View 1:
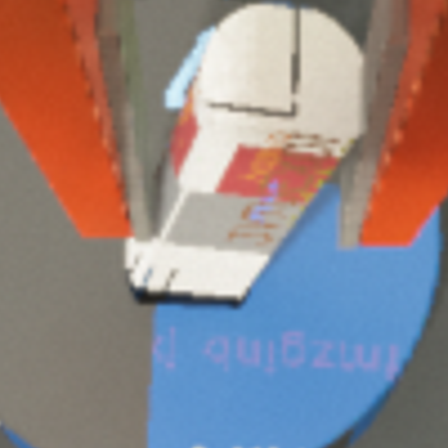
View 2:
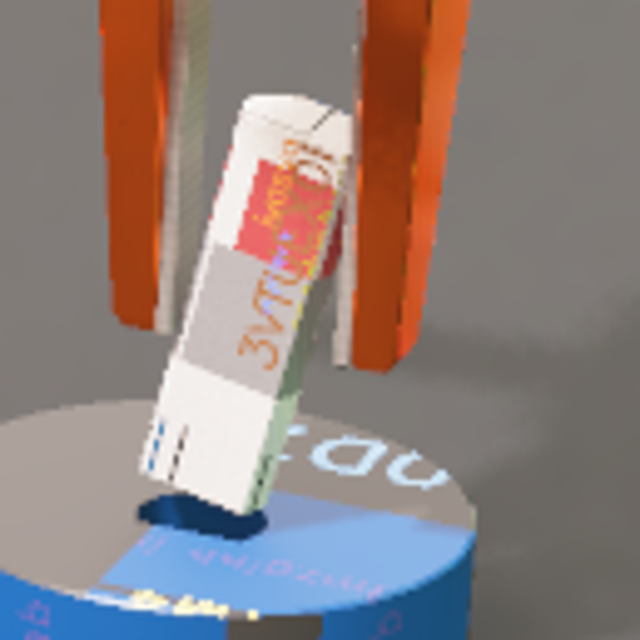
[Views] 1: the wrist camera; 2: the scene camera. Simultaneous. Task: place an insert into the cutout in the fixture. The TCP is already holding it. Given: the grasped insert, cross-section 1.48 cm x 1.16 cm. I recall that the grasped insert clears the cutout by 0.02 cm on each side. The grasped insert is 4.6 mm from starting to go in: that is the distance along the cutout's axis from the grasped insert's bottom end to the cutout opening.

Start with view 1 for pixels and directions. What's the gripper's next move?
Tilt the insert's top 12.4° left, pivoting on its tip. Then slide it straight in.
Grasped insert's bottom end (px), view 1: (190, 256)
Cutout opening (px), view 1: (190, 270)
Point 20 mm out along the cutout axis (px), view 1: (185, 206)
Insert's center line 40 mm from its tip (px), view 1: (275, 104)
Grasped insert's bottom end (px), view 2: (204, 480)
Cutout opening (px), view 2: (201, 518)
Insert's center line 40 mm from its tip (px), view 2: (298, 158)
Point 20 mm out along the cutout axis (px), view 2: (211, 350)
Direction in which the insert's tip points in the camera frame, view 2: [-0.28, 0.82, 0.50]
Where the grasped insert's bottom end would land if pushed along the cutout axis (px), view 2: (202, 518)
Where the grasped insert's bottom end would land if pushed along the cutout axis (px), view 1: (191, 270)
